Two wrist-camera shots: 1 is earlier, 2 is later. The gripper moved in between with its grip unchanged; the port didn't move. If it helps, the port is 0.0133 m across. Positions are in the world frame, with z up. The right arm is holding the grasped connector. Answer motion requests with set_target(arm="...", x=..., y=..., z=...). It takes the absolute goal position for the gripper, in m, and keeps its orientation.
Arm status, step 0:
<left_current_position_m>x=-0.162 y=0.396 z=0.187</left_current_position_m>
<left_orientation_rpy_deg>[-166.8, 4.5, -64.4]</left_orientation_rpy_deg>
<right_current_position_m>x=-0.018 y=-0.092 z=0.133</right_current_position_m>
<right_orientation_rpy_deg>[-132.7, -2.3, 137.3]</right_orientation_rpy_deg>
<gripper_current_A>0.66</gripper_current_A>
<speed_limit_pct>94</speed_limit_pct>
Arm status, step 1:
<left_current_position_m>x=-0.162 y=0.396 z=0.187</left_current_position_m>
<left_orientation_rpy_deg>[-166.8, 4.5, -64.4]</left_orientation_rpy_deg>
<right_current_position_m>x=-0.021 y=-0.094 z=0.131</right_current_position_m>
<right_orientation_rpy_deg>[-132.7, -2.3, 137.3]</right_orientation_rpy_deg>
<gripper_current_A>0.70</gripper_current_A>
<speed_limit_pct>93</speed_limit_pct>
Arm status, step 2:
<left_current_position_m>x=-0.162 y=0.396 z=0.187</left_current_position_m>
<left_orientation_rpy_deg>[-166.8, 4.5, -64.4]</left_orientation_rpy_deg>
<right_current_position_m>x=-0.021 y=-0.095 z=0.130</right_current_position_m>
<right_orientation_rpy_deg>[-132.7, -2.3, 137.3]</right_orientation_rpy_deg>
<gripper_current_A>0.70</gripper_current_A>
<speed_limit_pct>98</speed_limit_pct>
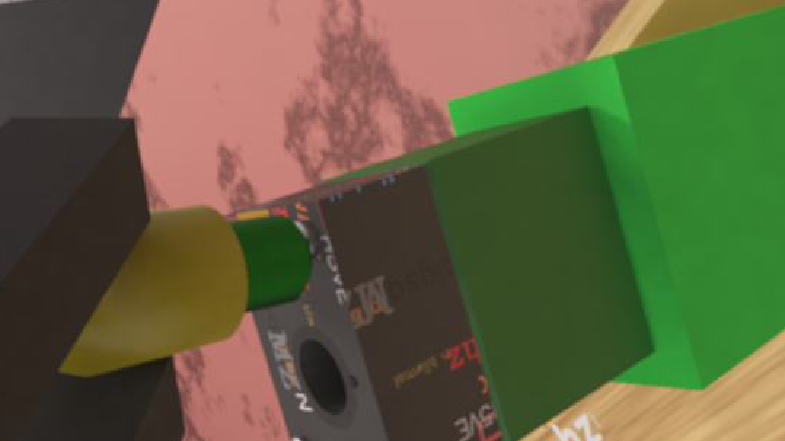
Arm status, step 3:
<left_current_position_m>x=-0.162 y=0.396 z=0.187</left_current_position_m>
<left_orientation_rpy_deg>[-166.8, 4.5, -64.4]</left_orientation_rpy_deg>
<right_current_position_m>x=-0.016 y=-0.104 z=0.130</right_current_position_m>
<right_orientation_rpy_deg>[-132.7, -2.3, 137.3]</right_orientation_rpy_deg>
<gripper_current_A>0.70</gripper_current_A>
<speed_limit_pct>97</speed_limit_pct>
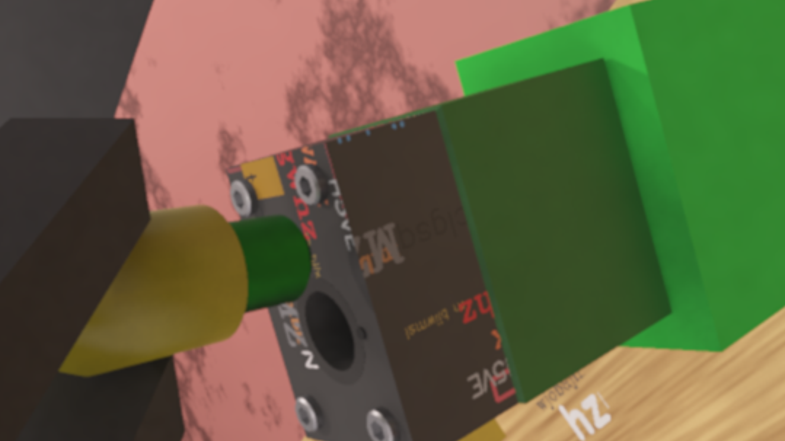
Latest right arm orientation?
[-132.7, -2.3, 137.3]
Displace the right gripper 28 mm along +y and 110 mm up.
set_target(arm="right", x=-0.016, y=-0.076, z=0.240)
